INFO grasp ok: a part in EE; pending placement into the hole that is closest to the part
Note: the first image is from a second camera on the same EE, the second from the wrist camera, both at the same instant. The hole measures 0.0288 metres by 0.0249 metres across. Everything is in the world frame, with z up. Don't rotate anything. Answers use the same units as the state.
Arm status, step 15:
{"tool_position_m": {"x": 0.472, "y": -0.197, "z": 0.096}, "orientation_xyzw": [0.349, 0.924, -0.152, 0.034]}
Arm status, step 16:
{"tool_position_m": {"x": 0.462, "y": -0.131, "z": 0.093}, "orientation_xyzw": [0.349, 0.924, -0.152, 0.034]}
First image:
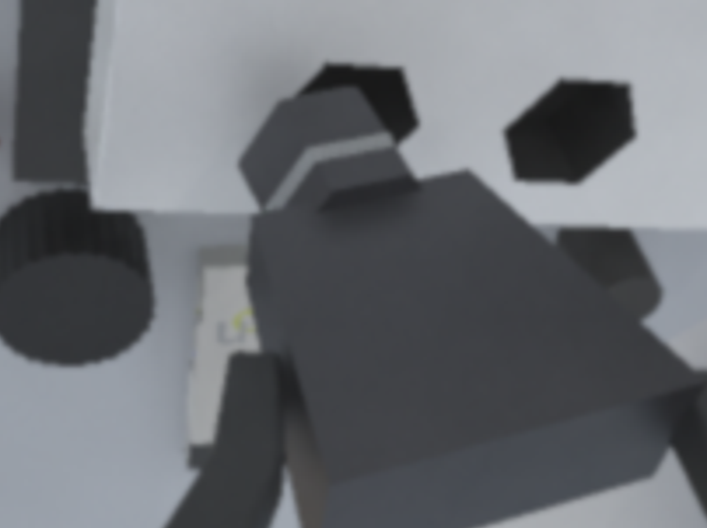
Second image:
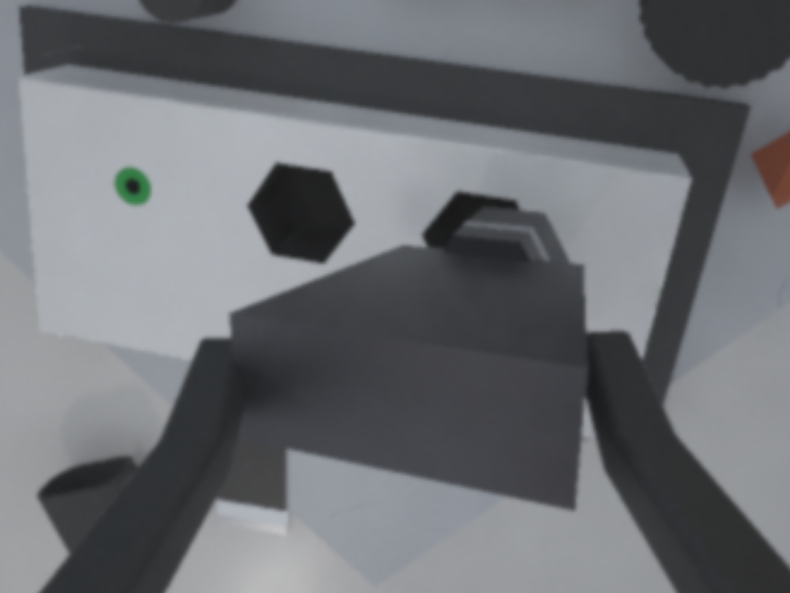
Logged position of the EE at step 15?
{"x": 0.472, "y": -0.197, "z": 0.096}

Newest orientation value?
[0.349, 0.924, -0.152, 0.034]

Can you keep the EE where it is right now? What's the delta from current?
{"x": 0.000, "y": 0.000, "z": 0.000}
